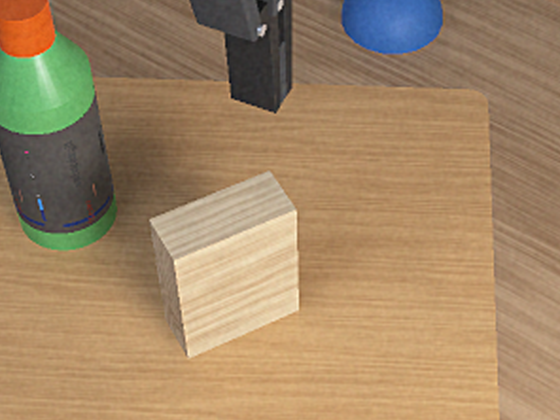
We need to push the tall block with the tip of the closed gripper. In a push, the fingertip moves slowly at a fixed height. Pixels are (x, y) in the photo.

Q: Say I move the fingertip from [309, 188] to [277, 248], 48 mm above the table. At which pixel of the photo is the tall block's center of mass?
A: [227, 267]

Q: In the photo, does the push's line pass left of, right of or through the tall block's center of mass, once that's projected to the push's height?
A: Right of it

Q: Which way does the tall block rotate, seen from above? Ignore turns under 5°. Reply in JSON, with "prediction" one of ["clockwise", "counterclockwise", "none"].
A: {"prediction": "clockwise"}
